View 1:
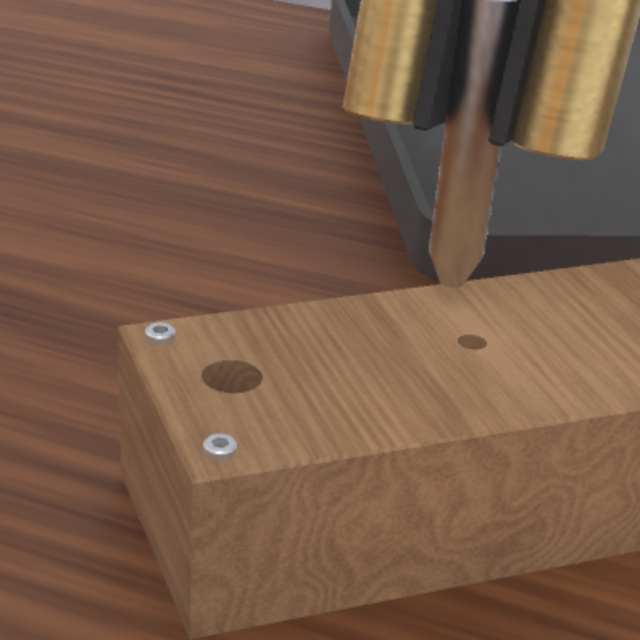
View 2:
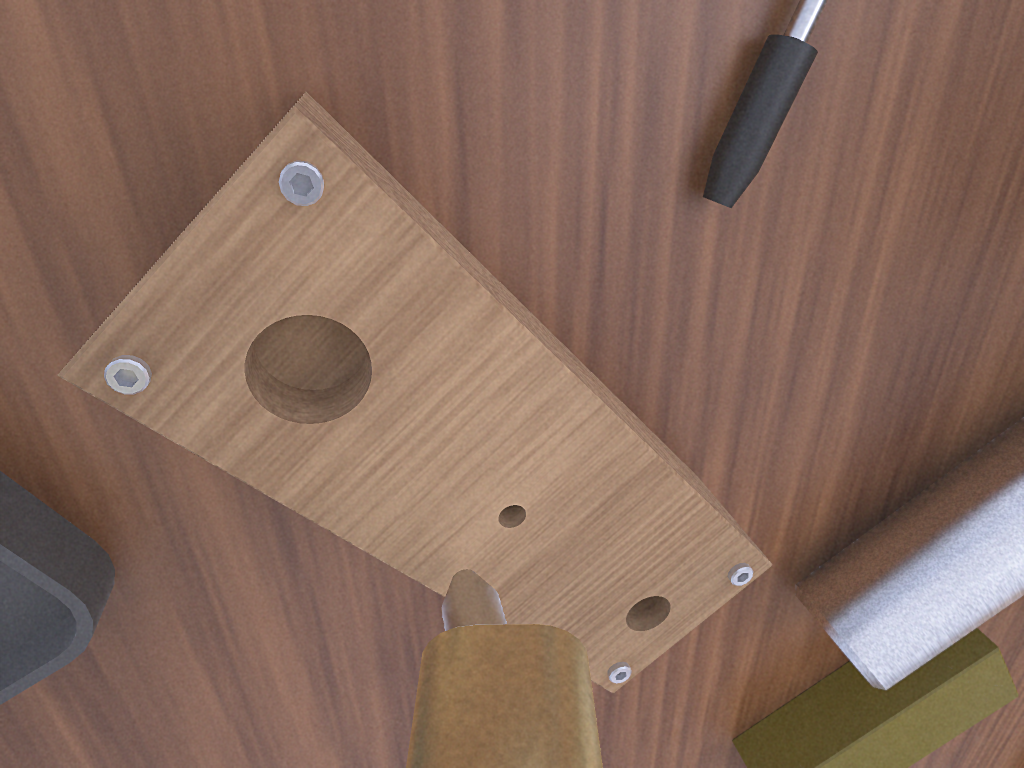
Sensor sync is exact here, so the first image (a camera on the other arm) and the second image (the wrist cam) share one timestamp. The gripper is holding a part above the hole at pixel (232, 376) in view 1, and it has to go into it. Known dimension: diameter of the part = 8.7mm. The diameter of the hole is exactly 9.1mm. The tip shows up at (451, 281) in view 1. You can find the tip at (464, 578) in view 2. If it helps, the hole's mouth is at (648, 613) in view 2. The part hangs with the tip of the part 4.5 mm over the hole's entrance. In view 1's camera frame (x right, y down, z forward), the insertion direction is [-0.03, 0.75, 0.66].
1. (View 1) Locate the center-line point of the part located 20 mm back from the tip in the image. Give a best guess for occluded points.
(469, 160)

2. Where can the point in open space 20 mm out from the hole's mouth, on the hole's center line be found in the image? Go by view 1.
(237, 252)

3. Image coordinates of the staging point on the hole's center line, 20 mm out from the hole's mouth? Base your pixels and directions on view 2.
(702, 710)

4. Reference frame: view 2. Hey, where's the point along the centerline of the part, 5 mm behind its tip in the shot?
(470, 603)

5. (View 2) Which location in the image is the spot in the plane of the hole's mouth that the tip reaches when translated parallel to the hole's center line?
(459, 558)

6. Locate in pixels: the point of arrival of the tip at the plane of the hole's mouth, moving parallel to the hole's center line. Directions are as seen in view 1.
(447, 307)

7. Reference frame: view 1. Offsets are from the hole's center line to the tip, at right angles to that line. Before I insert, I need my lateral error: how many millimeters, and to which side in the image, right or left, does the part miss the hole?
32.1 mm, right

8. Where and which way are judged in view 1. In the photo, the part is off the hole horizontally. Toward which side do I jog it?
The left side

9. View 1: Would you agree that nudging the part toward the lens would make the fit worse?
No

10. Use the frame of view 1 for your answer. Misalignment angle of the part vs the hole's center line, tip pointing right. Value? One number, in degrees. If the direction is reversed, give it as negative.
1

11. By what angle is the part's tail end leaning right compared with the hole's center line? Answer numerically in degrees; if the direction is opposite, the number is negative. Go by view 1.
-1

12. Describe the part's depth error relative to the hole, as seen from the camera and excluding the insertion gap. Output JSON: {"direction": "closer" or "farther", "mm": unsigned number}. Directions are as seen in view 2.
{"direction": "closer", "mm": 32.5}

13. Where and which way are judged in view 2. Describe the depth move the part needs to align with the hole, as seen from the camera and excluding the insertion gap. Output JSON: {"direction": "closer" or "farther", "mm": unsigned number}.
{"direction": "farther", "mm": 32.5}
